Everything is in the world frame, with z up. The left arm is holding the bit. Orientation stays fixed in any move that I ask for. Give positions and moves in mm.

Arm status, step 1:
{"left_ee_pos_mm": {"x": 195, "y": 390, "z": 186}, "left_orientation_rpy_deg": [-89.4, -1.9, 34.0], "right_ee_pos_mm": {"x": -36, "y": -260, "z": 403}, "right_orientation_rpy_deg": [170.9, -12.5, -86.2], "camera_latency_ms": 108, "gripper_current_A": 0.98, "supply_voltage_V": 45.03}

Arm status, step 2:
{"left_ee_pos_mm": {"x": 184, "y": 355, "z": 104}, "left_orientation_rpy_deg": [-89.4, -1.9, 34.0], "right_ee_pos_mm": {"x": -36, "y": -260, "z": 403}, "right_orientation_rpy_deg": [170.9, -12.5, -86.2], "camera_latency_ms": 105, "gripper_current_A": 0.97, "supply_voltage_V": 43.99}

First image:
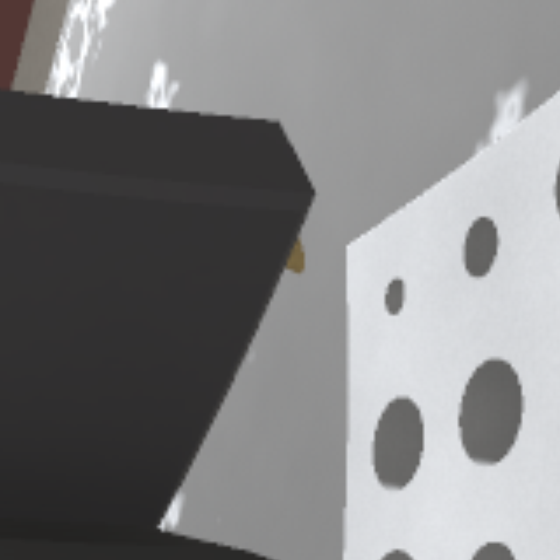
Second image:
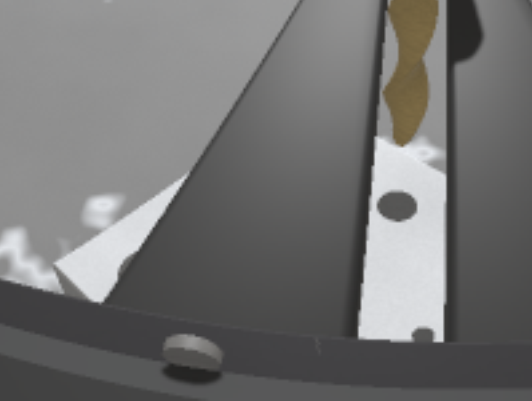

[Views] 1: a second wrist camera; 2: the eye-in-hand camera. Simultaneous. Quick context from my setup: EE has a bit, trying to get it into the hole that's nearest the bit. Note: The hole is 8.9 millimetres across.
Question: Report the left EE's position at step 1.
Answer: {"x": 195, "y": 390, "z": 186}

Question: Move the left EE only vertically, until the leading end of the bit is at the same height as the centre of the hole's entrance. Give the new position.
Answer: {"x": 184, "y": 355, "z": 72}

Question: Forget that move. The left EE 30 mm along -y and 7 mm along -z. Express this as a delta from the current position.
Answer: {"x": 0, "y": -30, "z": -7}
